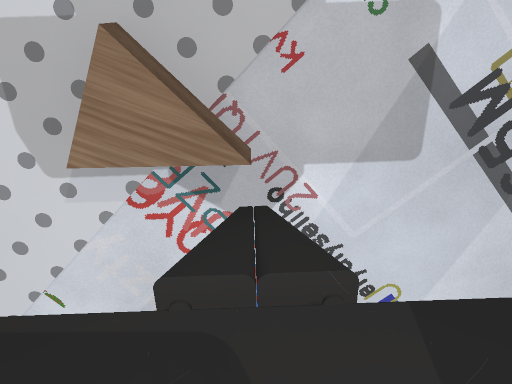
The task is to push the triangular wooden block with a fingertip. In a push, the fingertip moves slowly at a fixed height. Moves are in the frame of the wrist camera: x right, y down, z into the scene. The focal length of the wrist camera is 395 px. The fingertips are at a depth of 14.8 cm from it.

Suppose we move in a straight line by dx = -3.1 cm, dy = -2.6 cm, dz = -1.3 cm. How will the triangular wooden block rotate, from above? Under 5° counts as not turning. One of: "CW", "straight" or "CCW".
straight

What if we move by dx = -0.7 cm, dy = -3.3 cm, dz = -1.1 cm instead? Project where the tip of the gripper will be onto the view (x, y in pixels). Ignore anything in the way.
(234, 132)
